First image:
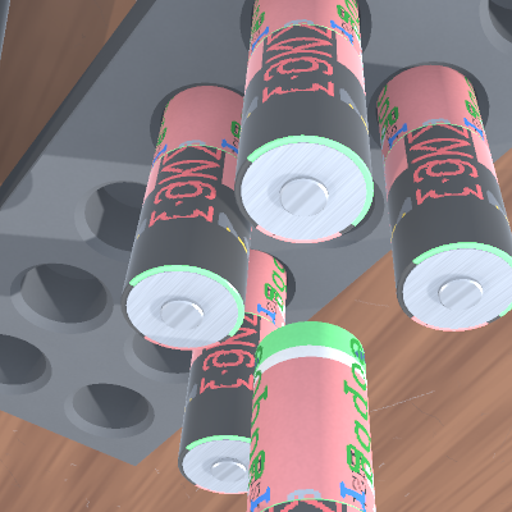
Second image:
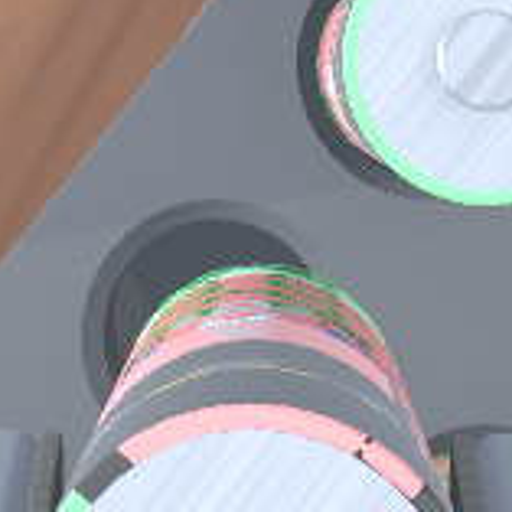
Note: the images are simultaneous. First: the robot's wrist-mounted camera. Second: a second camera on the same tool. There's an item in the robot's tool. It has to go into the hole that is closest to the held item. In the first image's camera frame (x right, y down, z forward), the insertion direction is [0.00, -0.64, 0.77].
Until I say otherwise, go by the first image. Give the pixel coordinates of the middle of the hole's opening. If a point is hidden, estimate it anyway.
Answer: [328, 207]
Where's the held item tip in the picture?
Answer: [309, 357]
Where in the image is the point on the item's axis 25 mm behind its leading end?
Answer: [310, 471]
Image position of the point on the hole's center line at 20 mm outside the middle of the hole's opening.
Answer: [329, 268]
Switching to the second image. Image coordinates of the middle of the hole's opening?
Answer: [216, 337]
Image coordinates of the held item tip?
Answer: [261, 404]
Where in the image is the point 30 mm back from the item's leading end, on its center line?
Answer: [259, 479]
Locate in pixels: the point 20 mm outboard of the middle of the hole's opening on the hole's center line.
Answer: [212, 364]
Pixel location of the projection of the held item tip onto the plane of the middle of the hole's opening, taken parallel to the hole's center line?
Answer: [260, 337]
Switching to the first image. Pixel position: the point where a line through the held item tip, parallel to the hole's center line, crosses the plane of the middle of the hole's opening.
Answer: [310, 207]
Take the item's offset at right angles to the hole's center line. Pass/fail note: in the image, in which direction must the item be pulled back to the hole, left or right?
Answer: Right
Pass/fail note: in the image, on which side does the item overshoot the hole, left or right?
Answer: Left
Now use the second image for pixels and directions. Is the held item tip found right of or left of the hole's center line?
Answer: right
